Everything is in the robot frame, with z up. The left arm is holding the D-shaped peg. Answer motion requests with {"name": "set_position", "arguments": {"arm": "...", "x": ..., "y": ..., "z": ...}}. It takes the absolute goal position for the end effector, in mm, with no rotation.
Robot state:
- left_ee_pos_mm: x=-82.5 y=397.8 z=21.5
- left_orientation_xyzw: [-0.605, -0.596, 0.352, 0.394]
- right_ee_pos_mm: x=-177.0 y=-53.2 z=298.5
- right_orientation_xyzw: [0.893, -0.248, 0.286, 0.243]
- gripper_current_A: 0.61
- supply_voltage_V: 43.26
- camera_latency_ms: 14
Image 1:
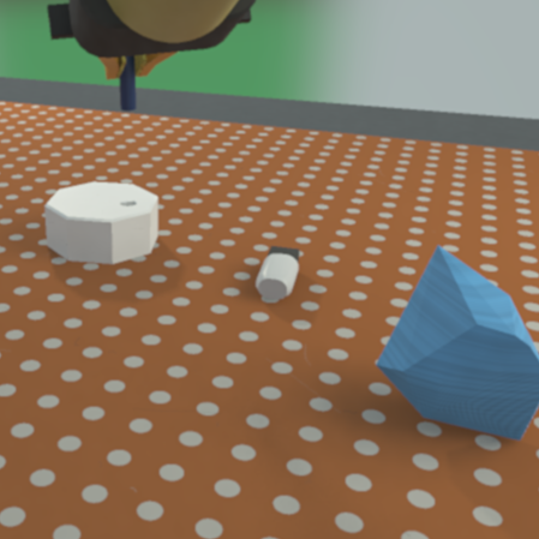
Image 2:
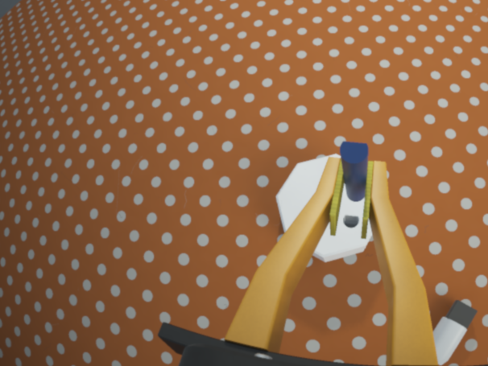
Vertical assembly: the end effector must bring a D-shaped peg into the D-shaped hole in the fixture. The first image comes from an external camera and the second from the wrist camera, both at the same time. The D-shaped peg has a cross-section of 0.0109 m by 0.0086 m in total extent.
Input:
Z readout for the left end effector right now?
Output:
21.5 mm
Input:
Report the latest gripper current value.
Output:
0.61 A
